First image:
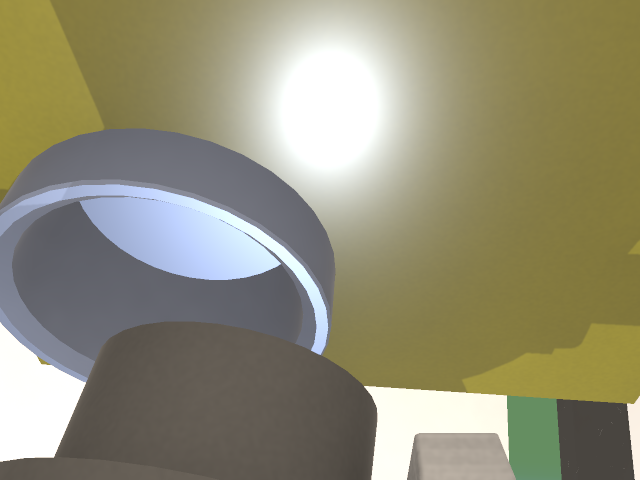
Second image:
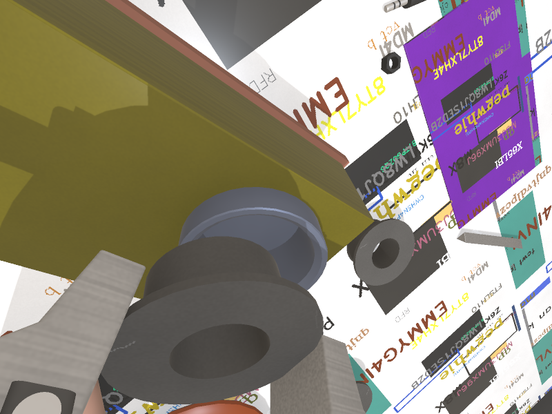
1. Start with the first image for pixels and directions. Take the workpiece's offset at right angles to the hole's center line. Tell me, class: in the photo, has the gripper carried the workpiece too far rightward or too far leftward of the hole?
It has carried it too far rightward.

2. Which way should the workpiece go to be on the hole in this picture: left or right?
left

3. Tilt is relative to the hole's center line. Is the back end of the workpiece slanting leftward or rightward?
It slants leftward.

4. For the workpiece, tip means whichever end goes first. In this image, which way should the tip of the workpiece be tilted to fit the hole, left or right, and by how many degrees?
Left, 3 degrees

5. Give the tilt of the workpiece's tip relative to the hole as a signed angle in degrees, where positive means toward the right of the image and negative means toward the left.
+3°

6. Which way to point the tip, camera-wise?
Away from the camera.

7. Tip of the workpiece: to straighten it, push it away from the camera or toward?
Away
